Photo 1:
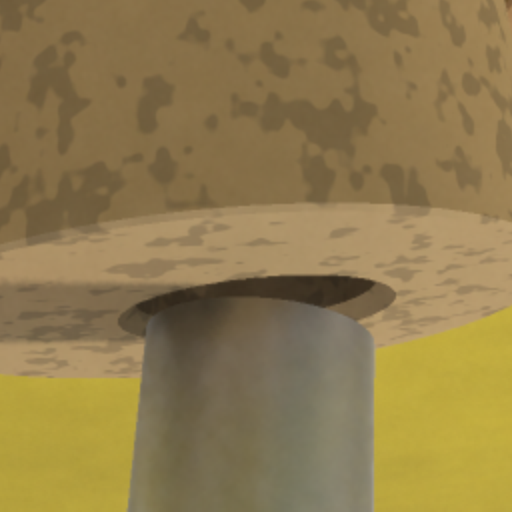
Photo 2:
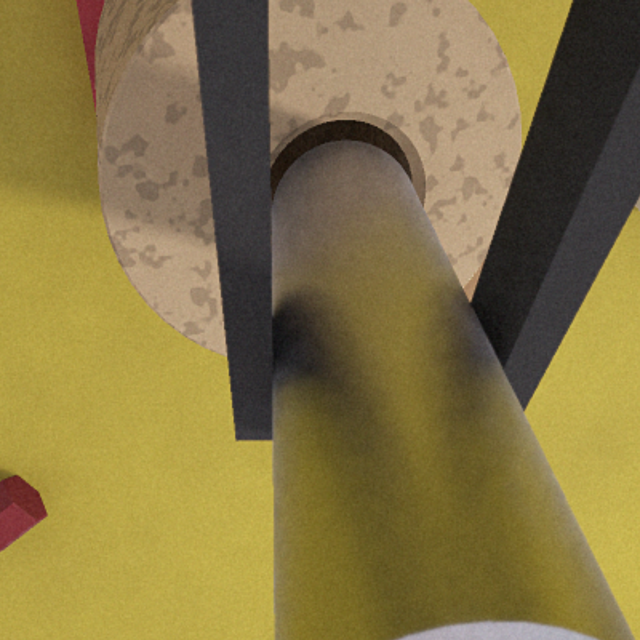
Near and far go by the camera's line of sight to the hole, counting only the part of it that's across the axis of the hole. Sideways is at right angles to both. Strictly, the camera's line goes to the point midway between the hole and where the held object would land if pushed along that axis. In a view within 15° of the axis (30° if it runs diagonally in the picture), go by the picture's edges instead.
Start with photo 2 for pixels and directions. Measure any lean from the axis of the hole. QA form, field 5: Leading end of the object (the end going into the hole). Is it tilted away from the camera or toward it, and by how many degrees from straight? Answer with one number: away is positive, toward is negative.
11°
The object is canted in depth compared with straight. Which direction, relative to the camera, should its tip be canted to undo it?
Toward the camera
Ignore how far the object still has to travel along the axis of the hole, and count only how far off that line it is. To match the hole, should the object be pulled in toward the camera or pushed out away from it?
Pulled in
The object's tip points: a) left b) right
b
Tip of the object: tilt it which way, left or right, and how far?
4° to the left
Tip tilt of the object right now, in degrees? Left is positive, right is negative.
-4°
